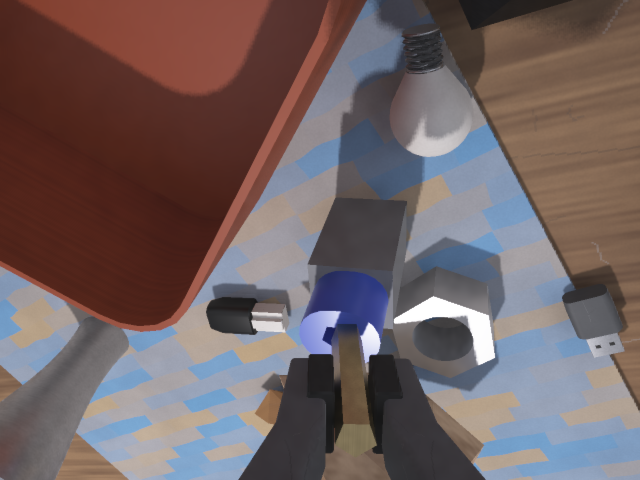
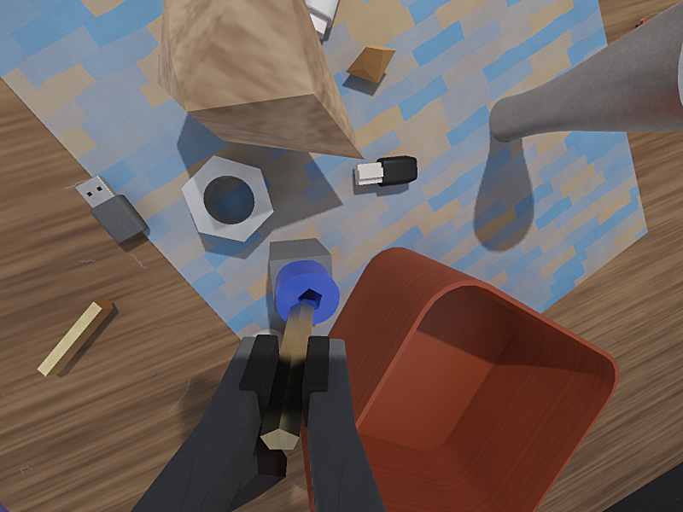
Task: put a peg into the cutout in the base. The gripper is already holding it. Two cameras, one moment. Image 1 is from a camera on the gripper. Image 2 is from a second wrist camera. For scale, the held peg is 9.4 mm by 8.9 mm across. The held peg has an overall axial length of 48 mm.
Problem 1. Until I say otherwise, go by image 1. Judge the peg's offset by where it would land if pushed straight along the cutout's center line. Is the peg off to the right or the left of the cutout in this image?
The right
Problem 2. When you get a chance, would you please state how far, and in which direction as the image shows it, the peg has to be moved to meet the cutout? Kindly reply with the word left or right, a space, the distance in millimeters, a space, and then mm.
left 2.6 mm
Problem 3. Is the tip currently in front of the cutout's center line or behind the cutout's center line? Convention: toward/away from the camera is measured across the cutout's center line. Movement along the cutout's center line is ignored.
in front
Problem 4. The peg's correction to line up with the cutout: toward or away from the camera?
Away
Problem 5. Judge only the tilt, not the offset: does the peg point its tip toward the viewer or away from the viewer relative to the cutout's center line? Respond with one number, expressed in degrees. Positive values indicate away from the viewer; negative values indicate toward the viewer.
+18
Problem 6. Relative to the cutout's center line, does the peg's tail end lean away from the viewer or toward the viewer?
toward
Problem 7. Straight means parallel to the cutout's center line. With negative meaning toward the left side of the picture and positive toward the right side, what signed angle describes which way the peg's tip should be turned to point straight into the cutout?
+9°
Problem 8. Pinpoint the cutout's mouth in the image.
[337, 337]
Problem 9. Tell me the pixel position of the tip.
[346, 335]
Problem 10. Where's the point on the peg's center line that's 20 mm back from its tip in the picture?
[349, 371]
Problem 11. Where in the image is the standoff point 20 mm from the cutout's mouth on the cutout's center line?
[323, 386]
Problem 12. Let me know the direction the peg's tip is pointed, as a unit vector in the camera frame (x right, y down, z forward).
[0.00, -0.32, 0.95]
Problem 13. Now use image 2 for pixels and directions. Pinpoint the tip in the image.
[302, 310]
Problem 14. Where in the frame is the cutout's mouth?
[310, 300]
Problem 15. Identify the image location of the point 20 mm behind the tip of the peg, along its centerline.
[295, 350]
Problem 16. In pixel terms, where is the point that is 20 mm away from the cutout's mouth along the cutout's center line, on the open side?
[318, 323]
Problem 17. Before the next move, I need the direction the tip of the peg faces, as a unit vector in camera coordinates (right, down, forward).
[0.00, -0.47, 0.88]
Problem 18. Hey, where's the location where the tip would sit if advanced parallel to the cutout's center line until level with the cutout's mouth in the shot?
[302, 308]
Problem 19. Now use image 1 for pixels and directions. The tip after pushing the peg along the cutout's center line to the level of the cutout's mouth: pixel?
[347, 331]
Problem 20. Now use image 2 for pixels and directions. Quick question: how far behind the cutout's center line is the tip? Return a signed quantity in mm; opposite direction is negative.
+2.3
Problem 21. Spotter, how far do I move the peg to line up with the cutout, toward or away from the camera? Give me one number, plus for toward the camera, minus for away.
+2.3 mm
